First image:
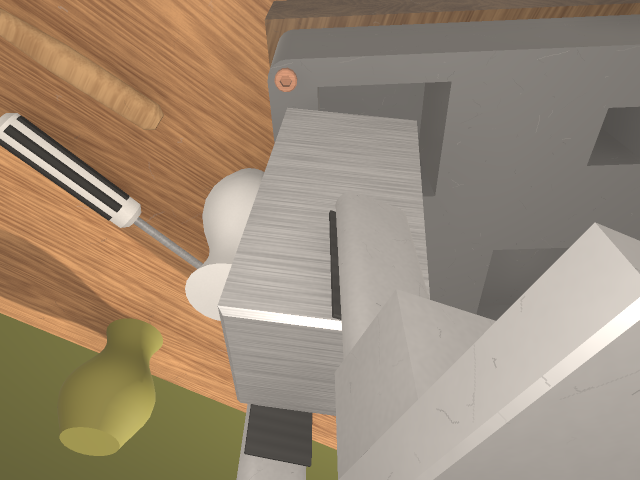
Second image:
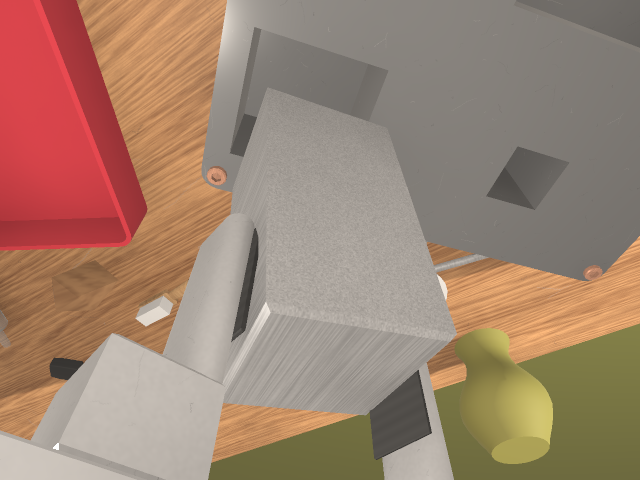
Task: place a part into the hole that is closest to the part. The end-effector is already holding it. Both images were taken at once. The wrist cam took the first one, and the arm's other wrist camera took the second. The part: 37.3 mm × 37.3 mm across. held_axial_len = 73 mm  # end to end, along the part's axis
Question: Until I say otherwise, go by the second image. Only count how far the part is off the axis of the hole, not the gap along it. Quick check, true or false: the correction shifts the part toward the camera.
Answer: True
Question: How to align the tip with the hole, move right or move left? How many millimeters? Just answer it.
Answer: 1.4 mm left
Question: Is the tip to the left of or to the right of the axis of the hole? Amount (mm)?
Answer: 1.4 mm right
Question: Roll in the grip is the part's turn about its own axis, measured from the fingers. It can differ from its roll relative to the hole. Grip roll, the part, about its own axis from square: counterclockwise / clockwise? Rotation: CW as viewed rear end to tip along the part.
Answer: Counterclockwise
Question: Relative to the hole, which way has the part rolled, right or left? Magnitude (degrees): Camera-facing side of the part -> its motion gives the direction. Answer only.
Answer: 5.2° right
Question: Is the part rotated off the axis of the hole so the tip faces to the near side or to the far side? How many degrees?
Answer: 8.5° to the near side
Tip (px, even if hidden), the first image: (346,165)
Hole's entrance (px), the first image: (381,146)
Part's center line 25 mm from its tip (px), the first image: (339,217)
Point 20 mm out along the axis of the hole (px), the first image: (388,177)
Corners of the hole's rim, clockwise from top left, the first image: (317,87), (451,81), (435,196), (322,200)
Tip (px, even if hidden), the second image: (306,157)
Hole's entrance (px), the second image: (304,114)
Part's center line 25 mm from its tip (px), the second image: (311,211)
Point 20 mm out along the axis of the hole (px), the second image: (302,142)
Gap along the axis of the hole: 4.6 mm
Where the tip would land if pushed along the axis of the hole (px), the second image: (306,150)
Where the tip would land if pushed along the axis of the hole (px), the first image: (345,158)
